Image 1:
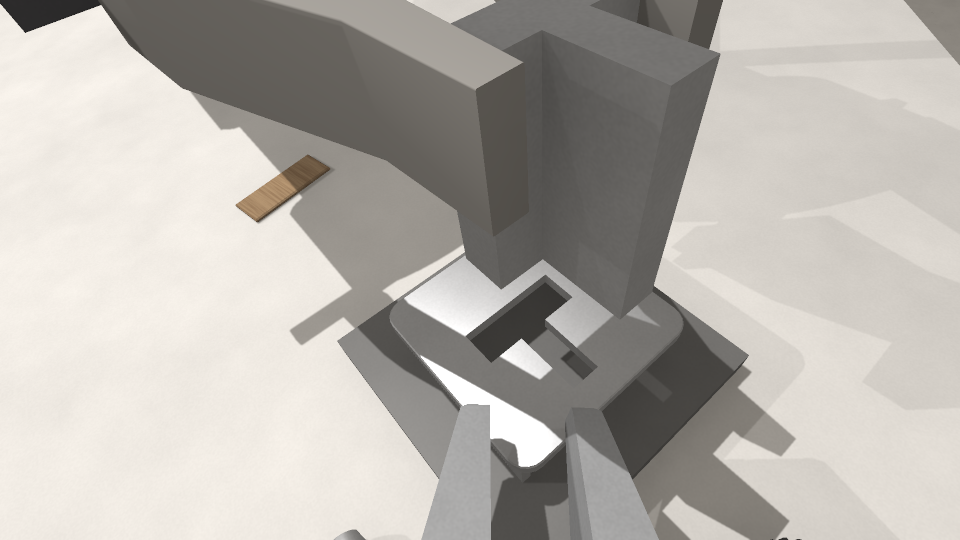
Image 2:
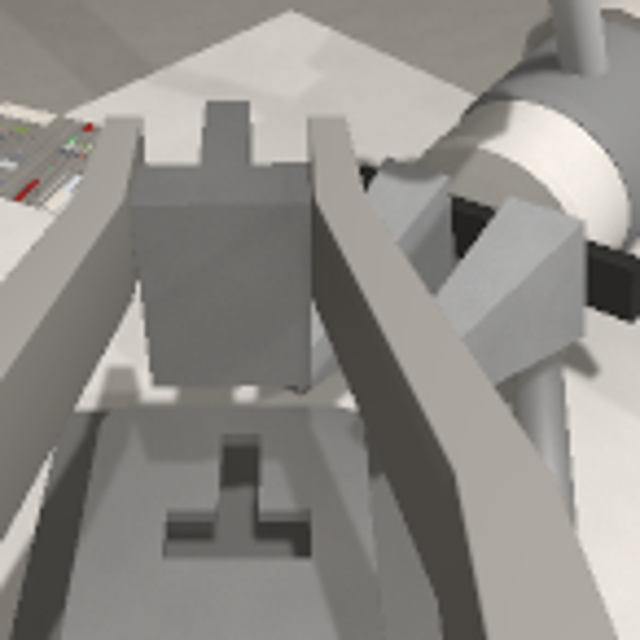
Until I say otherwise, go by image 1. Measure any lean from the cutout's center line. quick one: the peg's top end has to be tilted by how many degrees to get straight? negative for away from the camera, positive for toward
+2°
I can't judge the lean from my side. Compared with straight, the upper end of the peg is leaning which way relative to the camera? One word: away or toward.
away
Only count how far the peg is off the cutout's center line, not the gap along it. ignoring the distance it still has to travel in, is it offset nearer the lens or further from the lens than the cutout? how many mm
nearer the lens, 5.3 mm
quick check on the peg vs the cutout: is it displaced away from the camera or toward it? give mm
toward the camera, 5.3 mm
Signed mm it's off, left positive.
-6.3 mm
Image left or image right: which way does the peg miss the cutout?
Image right
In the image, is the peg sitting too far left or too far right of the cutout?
Right
